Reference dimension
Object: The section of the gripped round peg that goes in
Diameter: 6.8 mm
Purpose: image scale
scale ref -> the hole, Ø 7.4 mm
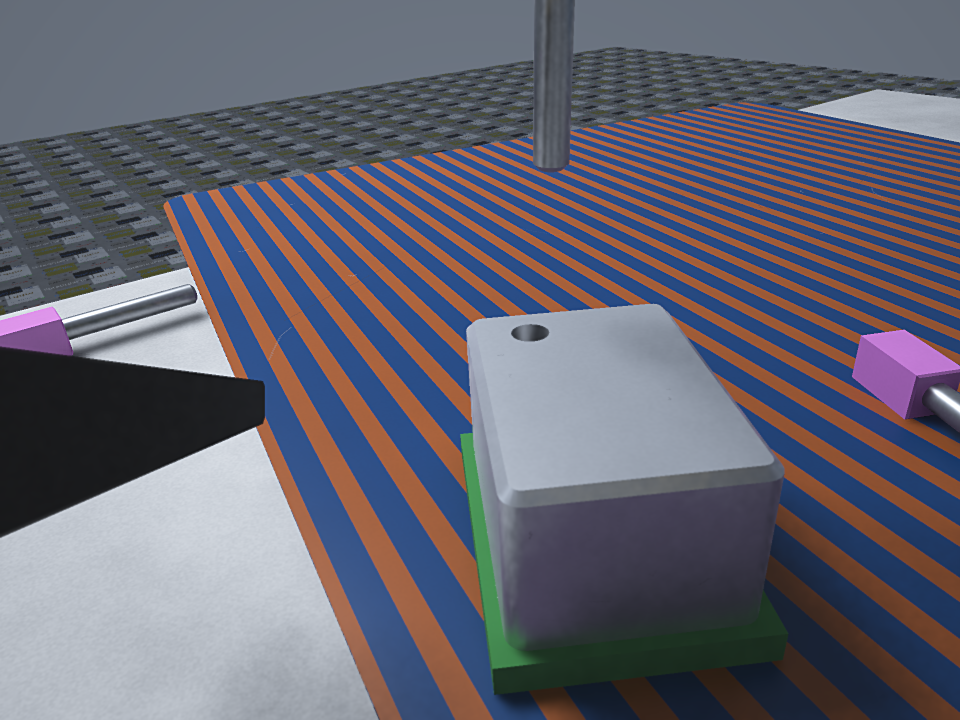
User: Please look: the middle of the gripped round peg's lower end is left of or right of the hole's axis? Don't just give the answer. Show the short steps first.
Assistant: Tip at (550,168), hole at (530,332)
Gap along the axis ≈ 29.1 mm
Pushed straight in, it lands at (551,310)
Its miss has a component of 21.5 px right
Scale that way ≈ 5.04 px/mm
Offset = 21.5 / 5.04 = 4.3 mm
Answer: right
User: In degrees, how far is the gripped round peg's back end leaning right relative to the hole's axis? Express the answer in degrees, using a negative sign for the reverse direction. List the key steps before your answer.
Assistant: Tip at (550,168)
20 mm back along its center line: (553,54)
If it were straight, that would be at (550,53)
The difference has a component of 2.8 px right
At about 5.82 px/mm, that's 2.8 / 5.82 = 0.5 mm
Its back end leans asin(0.5 / 20) = 1° that way, so its tip points left
Answer: 1
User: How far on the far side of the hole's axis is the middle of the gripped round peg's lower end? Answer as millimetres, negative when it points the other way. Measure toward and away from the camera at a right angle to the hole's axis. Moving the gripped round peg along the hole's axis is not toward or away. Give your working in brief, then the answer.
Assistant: Tip at (550,168), hole at (530,332)
Gap along the axis ≈ 29.1 mm
Pushed straight in, it lands at (551,310)
Its miss has a component of 22.1 px away from the camera
Scale that way ≈ 2.22 px/mm
Offset = 22.1 / 2.22 = 10.0 mm
Answer: 10.0
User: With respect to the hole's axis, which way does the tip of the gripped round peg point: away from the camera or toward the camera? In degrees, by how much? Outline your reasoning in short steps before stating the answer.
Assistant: If it were straight, the gripped round peg would be seen about 75° from end-on
It's seen about 73° from end-on
Its back end leans 75 - 73 = 2° toward the camera, so its tip points away from the camera
Answer: away, 2 deg
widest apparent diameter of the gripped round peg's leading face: 24 px
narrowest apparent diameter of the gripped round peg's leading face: 7 px
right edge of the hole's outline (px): (549,332)
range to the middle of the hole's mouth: 14.7 cm
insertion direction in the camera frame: [0.05, 0.87, 0.49]
